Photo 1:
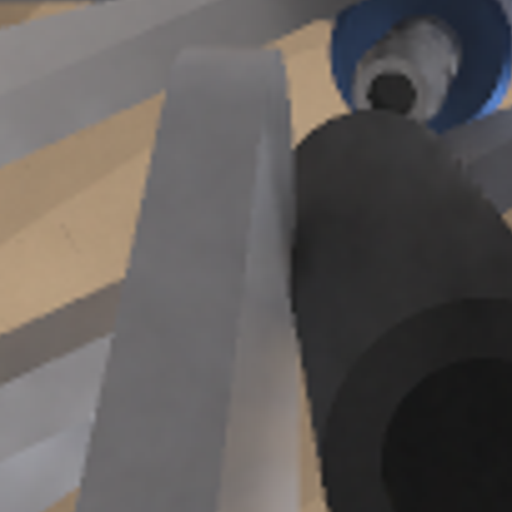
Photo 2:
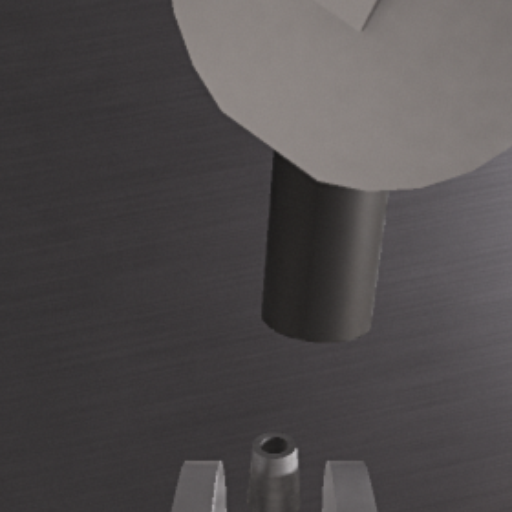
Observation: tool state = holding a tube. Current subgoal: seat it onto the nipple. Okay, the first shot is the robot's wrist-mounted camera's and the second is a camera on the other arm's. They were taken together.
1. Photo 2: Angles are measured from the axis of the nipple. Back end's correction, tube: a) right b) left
b

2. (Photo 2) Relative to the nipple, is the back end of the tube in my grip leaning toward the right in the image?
Yes

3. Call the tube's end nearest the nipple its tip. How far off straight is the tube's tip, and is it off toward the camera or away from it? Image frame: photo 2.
7°, toward the camera

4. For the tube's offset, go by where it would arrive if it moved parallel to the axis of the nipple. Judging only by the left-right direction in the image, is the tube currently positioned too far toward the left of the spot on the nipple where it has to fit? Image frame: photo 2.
No

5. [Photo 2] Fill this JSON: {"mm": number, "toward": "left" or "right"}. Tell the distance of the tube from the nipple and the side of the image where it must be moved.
{"mm": 3, "toward": "left"}

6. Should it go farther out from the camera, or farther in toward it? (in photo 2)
Farther out from the camera, 1 mm.

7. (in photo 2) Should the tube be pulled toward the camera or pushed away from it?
pushed

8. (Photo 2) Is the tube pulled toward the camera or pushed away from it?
pulled
